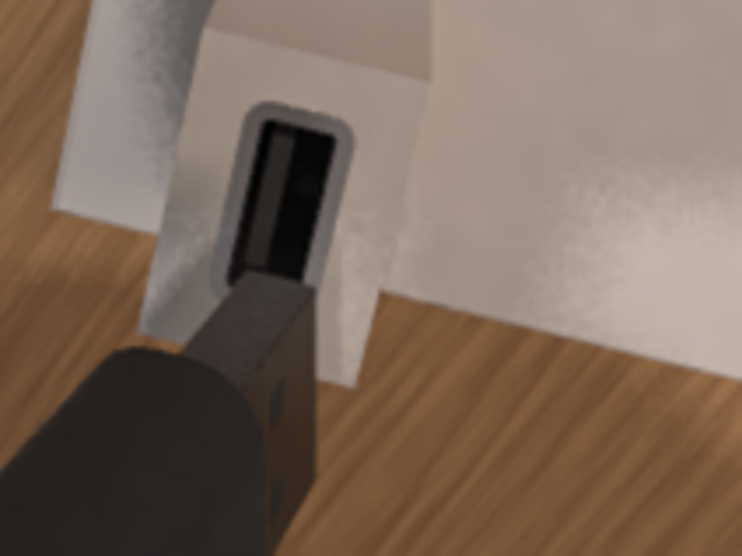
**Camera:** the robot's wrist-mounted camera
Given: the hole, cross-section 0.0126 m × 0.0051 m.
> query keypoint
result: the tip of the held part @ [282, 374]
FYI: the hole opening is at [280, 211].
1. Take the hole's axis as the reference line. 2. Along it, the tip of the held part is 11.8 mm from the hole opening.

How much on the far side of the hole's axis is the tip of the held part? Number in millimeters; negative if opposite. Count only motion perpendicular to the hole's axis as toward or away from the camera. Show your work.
Tip at [282, 374], hole at [280, 211]
Gap along the axis ≈ 11.8 mm
Pushed straight in, it lands at [302, 252]
Its miss has a component of 36.0 px to the far side
Scale that way ≈ 13.77 px/mm
Offset = 36.0 / 13.77 = 2.6 mm
Answer: 2.6
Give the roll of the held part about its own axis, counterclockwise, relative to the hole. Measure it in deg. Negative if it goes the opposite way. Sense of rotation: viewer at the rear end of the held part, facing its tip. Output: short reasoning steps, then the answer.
Across its tip, its midline runs from [246, 364] to [318, 384]
Matched to the hole, that would run from [247, 357] to [317, 392]
So it's rolled about 13° counterclockwise
Answer: 13
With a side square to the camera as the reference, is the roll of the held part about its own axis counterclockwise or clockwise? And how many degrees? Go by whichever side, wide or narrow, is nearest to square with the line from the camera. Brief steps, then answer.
Across its tip, its midline runs from [246, 364] to [318, 384]
Square to the camera, that would run from [251, 347] to [313, 401]
So it's rolled about 30° counterclockwise
Answer: counterclockwise, 30°
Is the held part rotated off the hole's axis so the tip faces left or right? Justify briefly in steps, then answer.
Tip at [282, 374]
10 mm back along its center line: [199, 495]
If it were straight, that would be at [258, 513]
The difference has a component of 61.2 px left
At about 20.22 px/mm, that's 61.2 / 20.22 = 3.0 mm
Its rear end leans asin(3.0 / 10) = 17° that way, so its tip points right
Answer: right
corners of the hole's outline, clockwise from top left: [262, 116], [339, 134], [297, 304], [223, 286]
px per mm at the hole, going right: 15.1
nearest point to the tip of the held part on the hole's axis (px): [256, 326]
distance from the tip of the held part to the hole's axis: 3.3 mm
